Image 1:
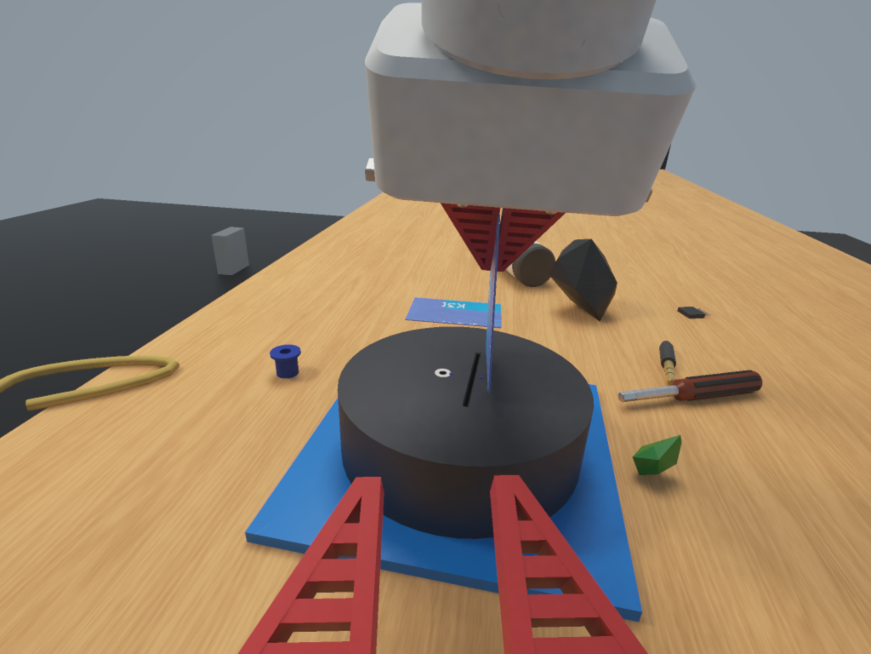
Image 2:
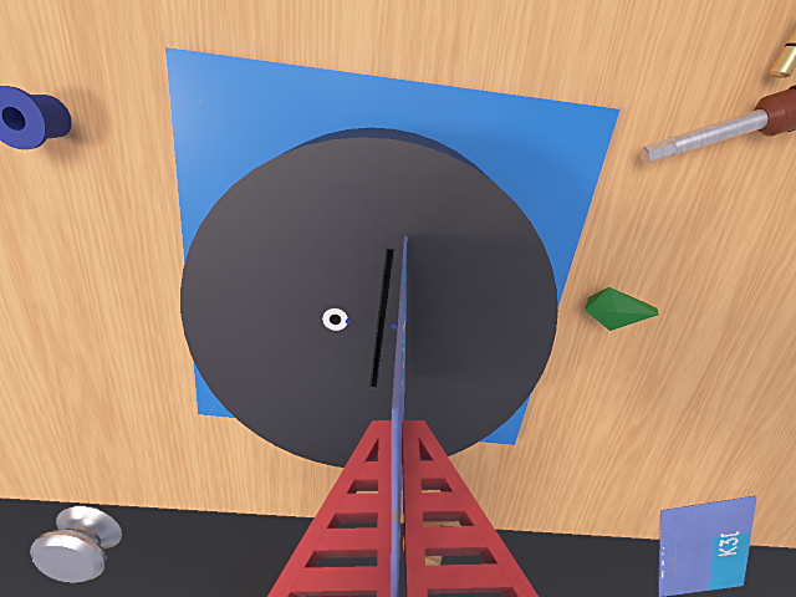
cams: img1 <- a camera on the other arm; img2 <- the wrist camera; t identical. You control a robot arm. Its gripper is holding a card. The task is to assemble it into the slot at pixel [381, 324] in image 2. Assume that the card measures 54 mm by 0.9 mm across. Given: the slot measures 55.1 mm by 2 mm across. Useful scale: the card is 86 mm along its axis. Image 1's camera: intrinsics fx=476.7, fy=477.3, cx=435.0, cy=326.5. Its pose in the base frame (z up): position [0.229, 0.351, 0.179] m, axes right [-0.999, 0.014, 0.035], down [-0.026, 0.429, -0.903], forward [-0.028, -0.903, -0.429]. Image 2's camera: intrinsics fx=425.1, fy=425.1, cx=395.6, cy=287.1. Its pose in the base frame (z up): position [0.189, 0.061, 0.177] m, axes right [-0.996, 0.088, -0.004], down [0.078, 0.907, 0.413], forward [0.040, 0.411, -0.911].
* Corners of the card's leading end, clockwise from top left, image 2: (404, 240), (407, 240), (404, 378), (402, 378)
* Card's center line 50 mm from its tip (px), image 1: (492, 279)
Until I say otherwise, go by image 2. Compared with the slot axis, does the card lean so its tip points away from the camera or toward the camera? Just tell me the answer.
Away
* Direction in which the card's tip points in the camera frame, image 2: [0.04, -0.37, 0.93]
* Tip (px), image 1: (487, 368)
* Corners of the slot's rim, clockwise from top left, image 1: (476, 352), (480, 353), (467, 405), (463, 405)
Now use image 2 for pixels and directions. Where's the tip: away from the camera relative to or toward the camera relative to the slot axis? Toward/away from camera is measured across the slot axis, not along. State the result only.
Toward
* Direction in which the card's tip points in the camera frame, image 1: [-0.01, 0.92, 0.38]
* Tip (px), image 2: (404, 313)
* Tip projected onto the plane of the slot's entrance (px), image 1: (487, 372)
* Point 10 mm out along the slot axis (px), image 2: (380, 339)
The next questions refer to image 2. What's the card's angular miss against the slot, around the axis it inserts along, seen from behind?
7 degrees counterclockwise
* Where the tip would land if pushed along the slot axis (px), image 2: (404, 310)
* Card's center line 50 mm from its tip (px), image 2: (400, 406)
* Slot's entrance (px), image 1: (472, 376)
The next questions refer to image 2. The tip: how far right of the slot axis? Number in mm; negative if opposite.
8
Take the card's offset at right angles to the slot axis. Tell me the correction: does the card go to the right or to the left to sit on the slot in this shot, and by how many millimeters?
To the left, 8 millimeters
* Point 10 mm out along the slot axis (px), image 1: (473, 360)
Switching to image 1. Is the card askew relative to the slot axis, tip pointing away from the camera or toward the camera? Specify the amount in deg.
Toward, 3°
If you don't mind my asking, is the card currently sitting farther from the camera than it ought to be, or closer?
farther
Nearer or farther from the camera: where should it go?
nearer
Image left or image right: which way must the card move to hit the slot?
Image left
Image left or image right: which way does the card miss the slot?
Image right
